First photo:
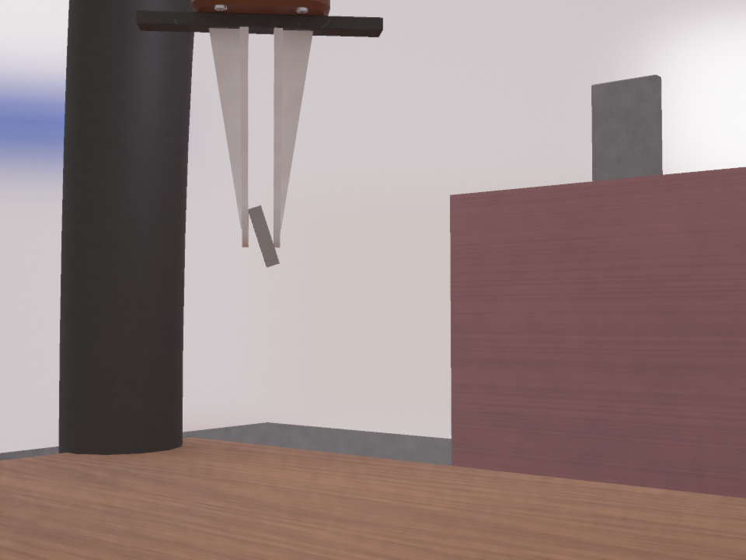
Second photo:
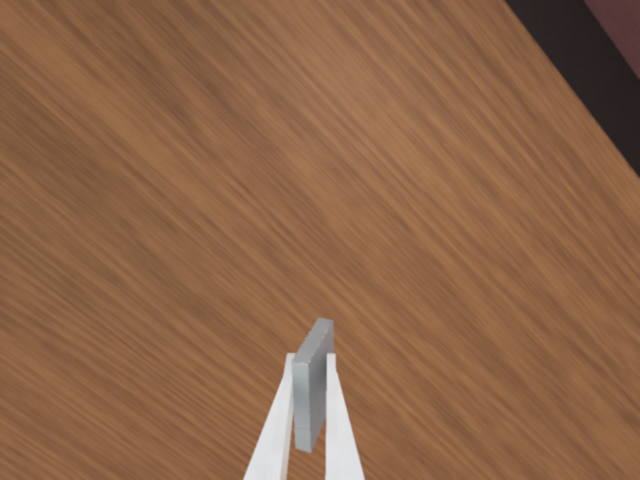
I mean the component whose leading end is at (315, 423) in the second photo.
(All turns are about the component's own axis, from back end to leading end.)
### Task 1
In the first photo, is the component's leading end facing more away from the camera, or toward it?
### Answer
toward

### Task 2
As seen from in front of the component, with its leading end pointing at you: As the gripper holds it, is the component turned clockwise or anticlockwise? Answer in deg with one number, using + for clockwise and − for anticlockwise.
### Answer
-18

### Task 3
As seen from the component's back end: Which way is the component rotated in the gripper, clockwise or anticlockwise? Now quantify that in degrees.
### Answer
clockwise, 18°
